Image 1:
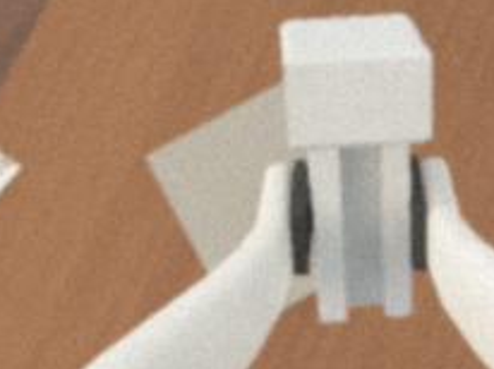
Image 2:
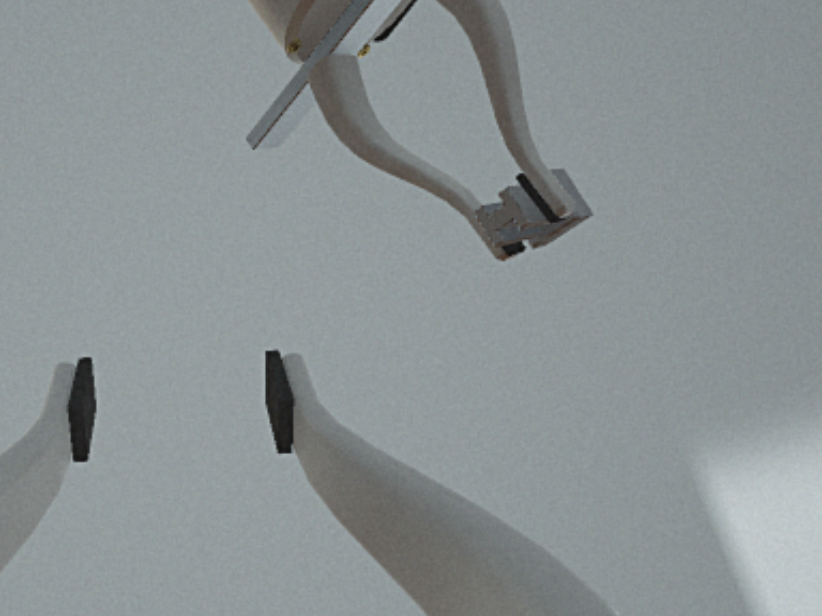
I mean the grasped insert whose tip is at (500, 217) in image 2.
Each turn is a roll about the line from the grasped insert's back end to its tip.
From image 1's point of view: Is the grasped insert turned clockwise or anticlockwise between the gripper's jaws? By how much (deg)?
Anticlockwise, 4 deg
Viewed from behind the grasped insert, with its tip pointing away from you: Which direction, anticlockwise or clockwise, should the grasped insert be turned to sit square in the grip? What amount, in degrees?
Clockwise, 4 deg
